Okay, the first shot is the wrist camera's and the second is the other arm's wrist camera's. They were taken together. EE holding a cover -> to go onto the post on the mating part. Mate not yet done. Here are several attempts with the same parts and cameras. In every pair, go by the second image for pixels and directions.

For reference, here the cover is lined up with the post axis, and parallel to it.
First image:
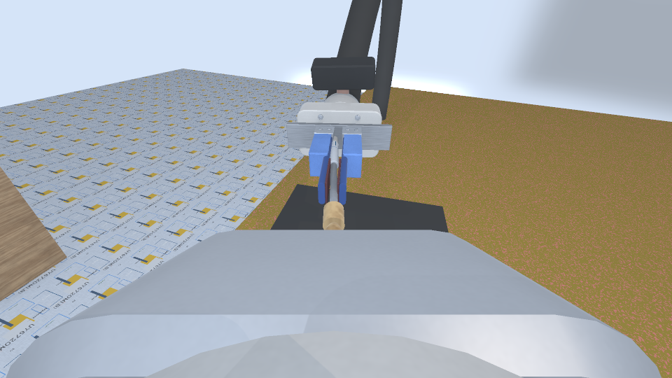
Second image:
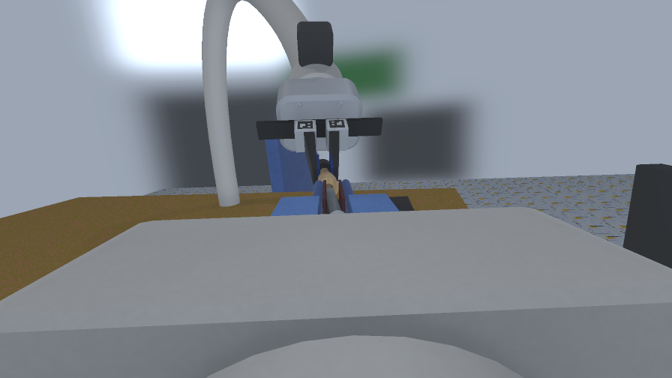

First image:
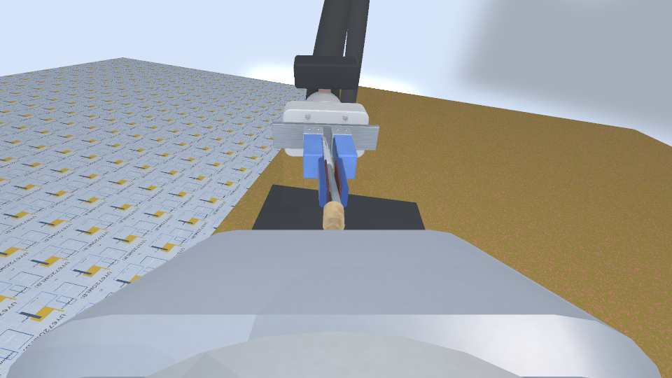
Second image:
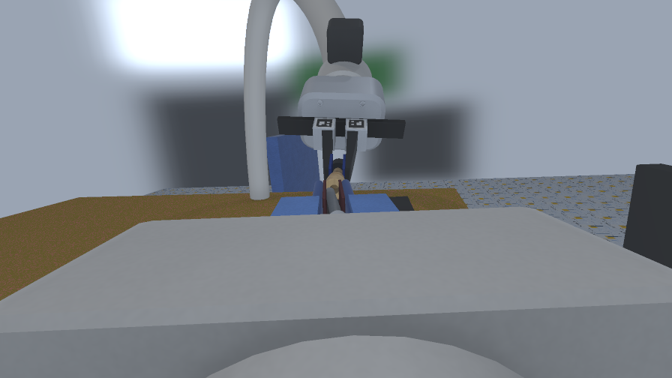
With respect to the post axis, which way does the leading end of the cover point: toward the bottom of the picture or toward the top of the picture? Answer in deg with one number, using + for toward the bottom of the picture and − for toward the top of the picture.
1
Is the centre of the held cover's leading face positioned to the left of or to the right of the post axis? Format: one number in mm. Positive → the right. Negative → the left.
2.9
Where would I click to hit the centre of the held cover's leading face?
[334, 189]
